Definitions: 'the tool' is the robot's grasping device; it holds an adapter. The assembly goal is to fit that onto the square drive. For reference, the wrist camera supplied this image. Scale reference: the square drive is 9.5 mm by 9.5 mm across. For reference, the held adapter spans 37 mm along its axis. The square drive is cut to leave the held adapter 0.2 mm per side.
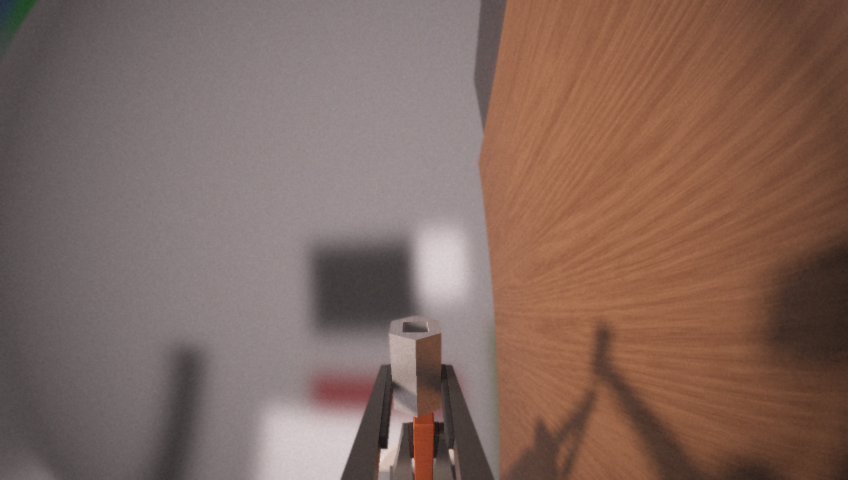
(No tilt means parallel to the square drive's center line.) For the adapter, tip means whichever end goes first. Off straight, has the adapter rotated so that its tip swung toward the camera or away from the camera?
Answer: Toward the camera
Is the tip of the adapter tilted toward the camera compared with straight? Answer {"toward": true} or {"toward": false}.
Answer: {"toward": true}
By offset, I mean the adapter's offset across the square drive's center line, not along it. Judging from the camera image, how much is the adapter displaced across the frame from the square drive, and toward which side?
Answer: 3 mm toward the left
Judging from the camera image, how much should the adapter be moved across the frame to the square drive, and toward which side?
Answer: 3 mm toward the right
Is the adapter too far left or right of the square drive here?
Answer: left
